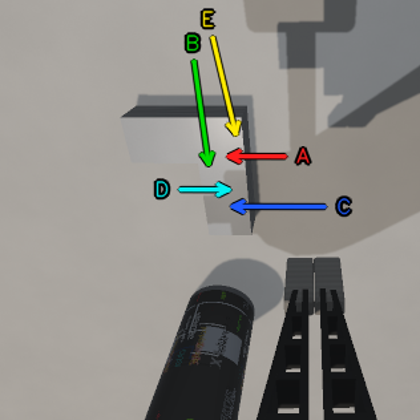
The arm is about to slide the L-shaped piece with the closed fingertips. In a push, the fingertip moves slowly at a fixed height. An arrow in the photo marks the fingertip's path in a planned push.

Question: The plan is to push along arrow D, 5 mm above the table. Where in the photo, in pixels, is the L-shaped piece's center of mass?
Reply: (208, 160)

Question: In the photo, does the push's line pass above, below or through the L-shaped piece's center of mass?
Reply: Below it

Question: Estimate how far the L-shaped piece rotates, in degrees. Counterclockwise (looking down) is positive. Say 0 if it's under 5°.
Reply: 26
